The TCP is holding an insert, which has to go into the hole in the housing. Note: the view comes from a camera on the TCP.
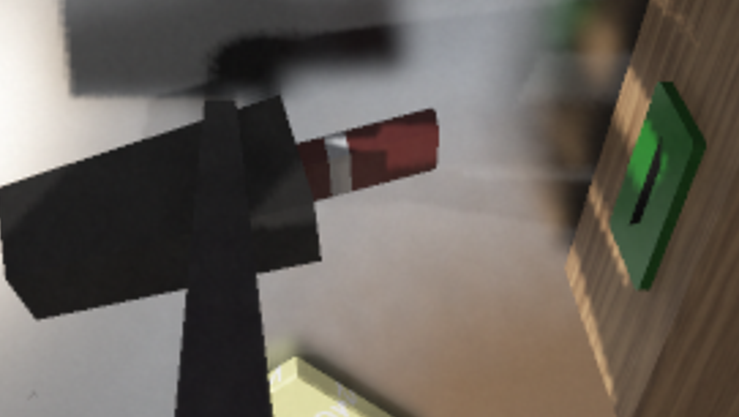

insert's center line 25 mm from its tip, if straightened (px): (270,140)
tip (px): (435,143)
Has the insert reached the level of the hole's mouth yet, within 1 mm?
no
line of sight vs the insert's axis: 79 deg
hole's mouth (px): (647,188)
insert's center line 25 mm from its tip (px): (275,186)
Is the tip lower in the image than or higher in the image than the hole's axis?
higher
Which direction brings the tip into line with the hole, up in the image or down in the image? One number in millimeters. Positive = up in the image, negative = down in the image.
-6.1
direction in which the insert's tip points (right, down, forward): [0.97, -0.26, 0.02]
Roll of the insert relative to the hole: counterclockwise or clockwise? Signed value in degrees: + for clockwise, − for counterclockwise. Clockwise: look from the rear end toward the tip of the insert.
18
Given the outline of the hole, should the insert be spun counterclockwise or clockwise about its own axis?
counterclockwise
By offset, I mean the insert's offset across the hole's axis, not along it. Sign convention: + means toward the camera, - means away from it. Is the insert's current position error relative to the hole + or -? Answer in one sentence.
The error is -.
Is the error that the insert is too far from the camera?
Yes
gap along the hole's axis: 30.2 mm
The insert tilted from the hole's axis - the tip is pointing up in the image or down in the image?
up
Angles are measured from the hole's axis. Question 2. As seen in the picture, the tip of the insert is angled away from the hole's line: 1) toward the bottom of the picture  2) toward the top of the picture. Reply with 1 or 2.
2
